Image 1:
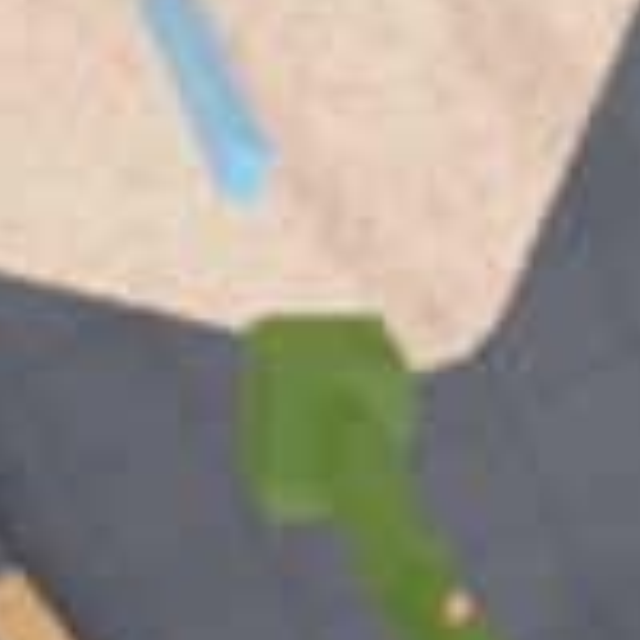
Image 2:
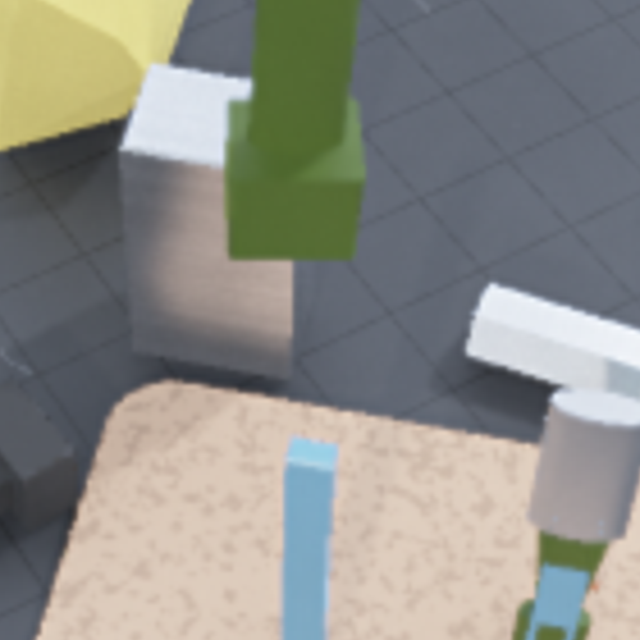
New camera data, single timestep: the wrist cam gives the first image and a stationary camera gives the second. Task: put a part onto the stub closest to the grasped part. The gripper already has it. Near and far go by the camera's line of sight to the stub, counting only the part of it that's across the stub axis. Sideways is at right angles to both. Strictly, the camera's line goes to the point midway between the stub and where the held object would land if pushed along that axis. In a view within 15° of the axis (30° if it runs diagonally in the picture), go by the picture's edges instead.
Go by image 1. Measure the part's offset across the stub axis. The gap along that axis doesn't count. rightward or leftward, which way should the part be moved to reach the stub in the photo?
rightward

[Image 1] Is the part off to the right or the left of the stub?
It's off to the left.

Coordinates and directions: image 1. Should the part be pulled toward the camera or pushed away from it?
pulled

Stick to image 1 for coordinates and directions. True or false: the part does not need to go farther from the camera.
True

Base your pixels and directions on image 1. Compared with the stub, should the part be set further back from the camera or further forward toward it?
Further forward

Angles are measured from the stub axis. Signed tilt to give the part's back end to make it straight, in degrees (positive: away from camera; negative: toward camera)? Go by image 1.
+2°

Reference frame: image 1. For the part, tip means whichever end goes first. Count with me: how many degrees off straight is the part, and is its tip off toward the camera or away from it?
2 degrees, away from the camera.

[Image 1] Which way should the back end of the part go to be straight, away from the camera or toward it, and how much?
Away from the camera, 2 degrees.

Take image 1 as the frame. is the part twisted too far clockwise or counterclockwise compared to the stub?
counterclockwise

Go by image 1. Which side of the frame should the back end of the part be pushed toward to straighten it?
Left

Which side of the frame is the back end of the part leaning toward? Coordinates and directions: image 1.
Right

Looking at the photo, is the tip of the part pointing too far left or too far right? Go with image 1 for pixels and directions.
It's pointing too far left.
